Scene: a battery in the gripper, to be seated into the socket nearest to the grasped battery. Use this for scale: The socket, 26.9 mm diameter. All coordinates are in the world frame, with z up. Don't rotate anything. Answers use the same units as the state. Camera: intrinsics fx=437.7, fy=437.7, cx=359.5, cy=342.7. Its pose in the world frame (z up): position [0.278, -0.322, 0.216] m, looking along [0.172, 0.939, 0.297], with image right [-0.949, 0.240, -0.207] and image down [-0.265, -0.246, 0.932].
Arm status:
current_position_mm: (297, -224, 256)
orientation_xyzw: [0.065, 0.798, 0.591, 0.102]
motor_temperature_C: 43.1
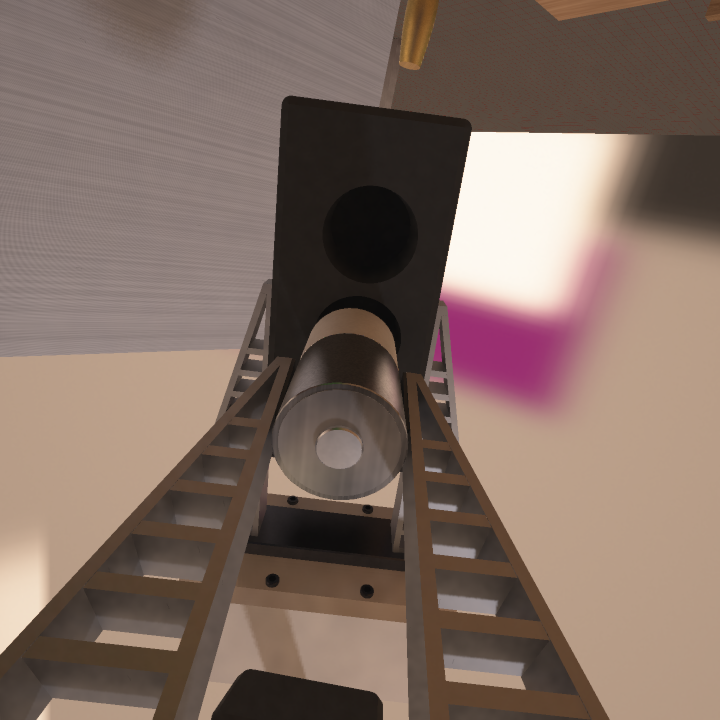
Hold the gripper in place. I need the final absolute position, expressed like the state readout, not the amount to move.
(297, -224, 256)

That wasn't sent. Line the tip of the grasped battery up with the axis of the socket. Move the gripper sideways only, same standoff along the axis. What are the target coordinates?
(296, -224, 254)

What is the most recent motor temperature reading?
43.1 C
